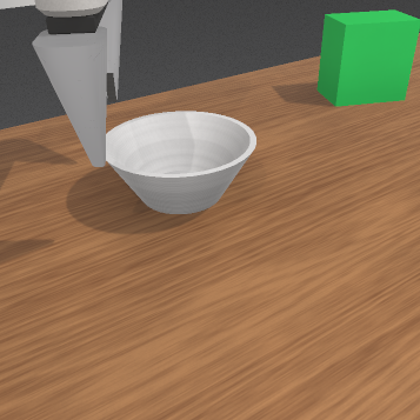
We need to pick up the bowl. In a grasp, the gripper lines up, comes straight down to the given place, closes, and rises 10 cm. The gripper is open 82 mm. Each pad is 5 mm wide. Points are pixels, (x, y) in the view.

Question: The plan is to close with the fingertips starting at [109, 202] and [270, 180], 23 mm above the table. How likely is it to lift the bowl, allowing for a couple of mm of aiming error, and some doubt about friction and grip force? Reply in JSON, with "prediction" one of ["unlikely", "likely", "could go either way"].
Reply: {"prediction": "unlikely"}
